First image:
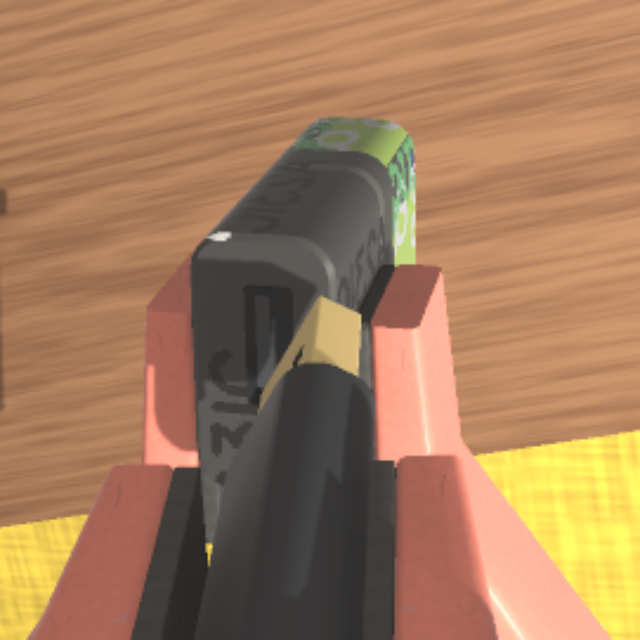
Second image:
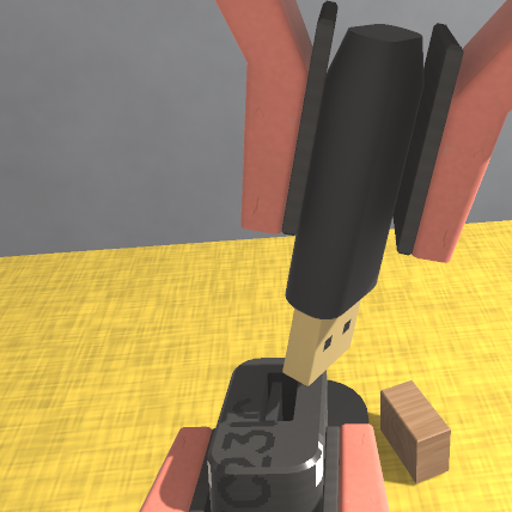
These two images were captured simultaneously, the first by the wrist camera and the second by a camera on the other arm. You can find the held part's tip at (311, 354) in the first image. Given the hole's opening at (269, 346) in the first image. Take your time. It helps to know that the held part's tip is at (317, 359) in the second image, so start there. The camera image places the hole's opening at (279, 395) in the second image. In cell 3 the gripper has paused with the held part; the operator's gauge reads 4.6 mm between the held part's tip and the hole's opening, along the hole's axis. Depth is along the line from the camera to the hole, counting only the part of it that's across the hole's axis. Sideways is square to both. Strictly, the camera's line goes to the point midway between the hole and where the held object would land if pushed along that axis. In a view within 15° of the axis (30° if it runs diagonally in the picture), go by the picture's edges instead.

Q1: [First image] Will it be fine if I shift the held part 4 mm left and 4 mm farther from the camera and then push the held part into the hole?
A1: Not yet. Tilt the held part's rear end 14° left, pivoting on its tip. Turn it 30° counterclockwise, as seen from its rear end. Then make that move, and push it straight in.
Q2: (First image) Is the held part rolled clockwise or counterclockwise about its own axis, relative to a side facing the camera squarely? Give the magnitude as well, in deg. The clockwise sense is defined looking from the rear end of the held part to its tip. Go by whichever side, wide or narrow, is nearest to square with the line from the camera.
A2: clockwise, 21°
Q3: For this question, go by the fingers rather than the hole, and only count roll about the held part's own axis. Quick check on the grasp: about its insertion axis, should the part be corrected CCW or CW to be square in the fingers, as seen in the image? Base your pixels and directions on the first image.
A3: CCW
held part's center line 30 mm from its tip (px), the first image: (281, 600)
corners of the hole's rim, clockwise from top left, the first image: (243, 284), (292, 287), (295, 408), (247, 404)
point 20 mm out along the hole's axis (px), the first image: (196, 456)
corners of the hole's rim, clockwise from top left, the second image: (267, 372), (299, 372), (293, 421), (257, 421)
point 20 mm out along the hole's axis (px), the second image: (274, 267)
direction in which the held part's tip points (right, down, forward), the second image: [-0.20, 0.91, 0.37]
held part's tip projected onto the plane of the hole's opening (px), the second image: (318, 387)
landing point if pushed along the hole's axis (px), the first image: (324, 332)
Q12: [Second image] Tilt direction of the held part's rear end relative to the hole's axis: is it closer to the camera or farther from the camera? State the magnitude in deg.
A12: closer, 9°
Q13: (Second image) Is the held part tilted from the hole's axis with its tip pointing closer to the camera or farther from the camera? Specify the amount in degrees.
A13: farther, 9°
